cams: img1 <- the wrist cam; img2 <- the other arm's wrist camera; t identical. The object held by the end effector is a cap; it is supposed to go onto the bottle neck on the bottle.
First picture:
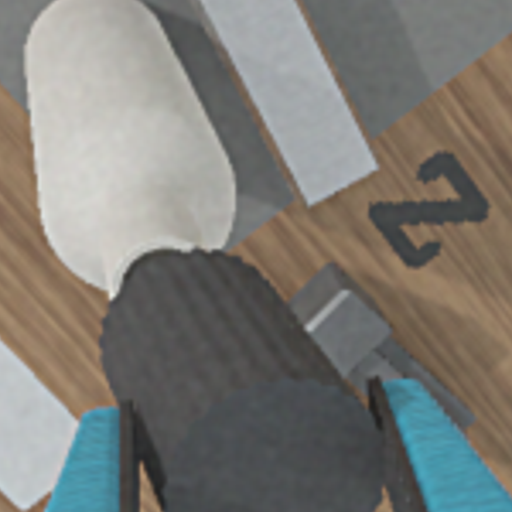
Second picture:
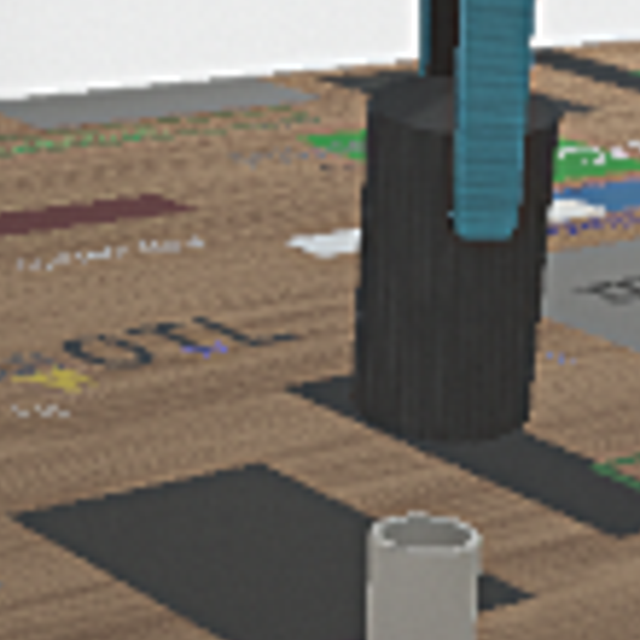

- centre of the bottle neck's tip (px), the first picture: (164, 290)
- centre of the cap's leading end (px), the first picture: (192, 337)
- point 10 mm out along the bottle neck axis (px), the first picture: (175, 326)
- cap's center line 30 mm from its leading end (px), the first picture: (272, 476)
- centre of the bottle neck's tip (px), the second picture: (425, 533)
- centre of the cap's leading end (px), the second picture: (440, 405)
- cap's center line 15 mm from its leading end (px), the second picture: (451, 267)
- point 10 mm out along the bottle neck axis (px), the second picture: (430, 444)
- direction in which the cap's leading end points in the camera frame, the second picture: [-0.07, 0.81, 0.58]
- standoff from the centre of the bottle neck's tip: 14.7 mm
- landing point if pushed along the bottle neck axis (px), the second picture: (432, 537)
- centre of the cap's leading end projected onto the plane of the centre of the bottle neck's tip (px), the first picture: (175, 283)

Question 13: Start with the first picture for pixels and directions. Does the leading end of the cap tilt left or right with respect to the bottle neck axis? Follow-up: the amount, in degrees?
left, 6°

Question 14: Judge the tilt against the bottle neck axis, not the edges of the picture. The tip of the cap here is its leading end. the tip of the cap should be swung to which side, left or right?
right

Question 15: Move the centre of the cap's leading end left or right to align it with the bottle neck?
left

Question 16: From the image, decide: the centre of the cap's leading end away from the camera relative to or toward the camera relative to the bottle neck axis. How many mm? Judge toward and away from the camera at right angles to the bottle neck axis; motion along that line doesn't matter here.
toward, 0.4 mm
